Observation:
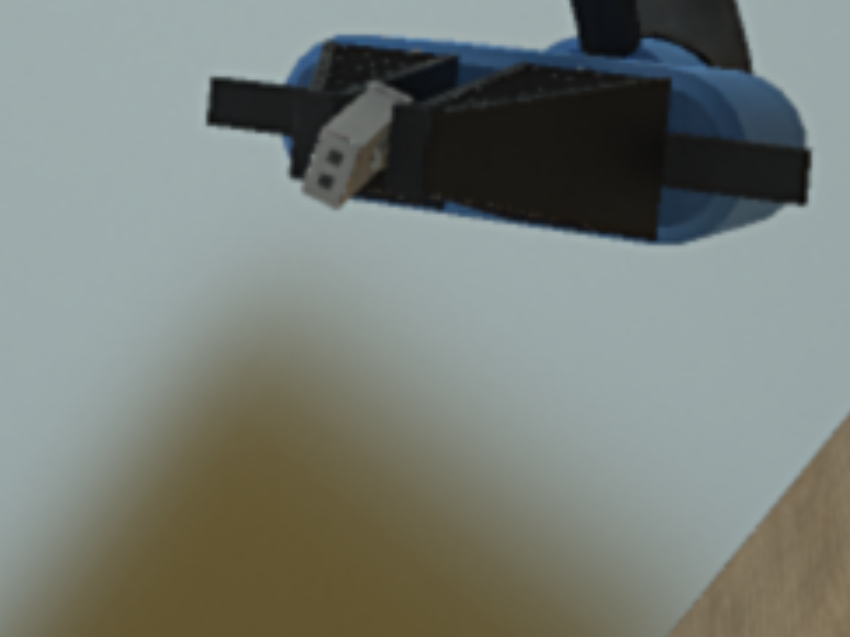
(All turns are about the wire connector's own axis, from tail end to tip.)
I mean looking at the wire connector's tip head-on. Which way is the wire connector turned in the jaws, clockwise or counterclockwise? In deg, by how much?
20.7° clockwise

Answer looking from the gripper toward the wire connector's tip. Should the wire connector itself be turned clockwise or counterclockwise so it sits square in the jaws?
Clockwise
